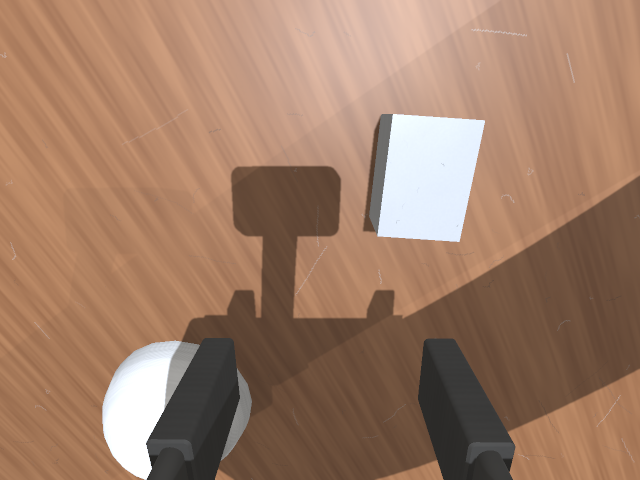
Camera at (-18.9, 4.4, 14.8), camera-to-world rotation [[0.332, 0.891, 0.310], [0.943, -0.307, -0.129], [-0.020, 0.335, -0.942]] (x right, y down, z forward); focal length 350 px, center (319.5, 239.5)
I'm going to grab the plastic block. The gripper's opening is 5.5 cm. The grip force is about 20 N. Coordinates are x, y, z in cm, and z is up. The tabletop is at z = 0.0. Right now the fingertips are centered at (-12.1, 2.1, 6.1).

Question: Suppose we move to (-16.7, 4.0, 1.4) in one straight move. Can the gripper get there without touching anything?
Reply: No.

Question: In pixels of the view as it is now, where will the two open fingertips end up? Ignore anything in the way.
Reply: (264, 177) and (408, 176)
